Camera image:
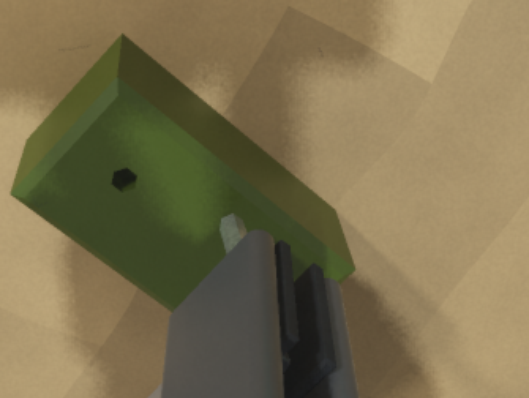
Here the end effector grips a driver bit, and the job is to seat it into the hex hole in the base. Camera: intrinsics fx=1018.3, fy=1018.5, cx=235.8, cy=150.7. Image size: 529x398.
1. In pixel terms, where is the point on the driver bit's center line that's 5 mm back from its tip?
(235, 237)
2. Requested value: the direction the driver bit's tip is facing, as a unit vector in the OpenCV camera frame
[-0.14, -0.37, 0.92]
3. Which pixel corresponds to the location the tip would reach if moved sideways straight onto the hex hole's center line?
(123, 191)
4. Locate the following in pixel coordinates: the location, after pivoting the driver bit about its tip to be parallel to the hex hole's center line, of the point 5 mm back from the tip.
(232, 238)
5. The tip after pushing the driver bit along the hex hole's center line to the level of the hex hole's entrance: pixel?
(229, 211)
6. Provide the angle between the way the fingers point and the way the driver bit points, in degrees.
8.8°
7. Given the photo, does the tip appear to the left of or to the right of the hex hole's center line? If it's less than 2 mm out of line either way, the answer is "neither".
right
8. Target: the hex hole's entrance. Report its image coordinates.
(124, 180)
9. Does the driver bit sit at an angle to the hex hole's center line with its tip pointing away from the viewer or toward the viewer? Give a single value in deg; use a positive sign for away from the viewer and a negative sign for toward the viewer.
1.9
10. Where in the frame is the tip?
(231, 224)
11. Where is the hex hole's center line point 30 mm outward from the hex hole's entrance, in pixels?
(117, 271)
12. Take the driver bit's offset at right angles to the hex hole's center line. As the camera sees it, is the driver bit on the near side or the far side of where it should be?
the far side
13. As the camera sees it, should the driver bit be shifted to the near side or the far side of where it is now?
the near side
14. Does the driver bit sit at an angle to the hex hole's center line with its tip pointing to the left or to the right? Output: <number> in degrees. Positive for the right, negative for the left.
-4.2
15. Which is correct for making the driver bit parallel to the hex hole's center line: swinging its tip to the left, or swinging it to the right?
right
